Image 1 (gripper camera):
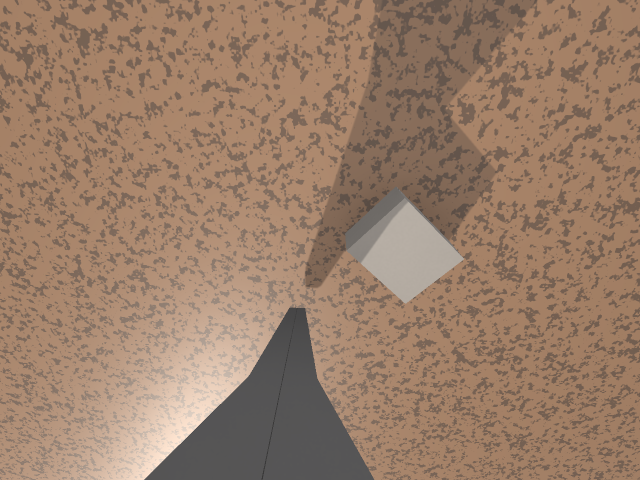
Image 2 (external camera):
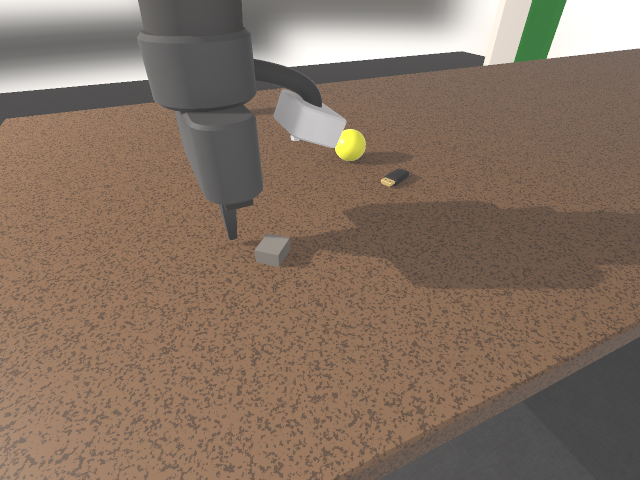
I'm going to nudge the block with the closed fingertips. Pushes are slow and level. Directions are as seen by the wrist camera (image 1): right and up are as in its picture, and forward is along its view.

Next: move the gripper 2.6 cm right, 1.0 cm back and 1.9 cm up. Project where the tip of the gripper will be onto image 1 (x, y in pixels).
(380, 259)

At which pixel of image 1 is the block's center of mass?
(400, 245)

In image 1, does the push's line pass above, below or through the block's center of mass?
Through it

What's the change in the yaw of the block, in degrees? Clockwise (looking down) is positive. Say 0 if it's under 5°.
0

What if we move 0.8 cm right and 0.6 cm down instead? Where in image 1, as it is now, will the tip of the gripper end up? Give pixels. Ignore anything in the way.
(320, 332)
